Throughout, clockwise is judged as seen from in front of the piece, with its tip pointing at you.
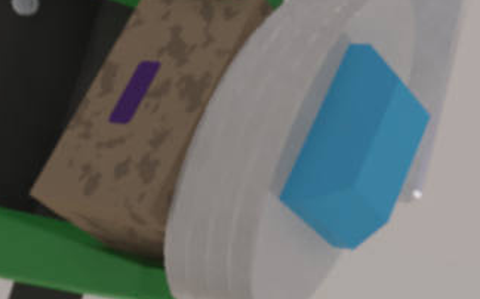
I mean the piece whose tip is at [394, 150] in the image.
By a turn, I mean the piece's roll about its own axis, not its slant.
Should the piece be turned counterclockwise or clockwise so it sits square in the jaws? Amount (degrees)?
counterclockwise, 19 deg

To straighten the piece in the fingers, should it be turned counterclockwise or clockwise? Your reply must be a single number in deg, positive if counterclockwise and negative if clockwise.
19
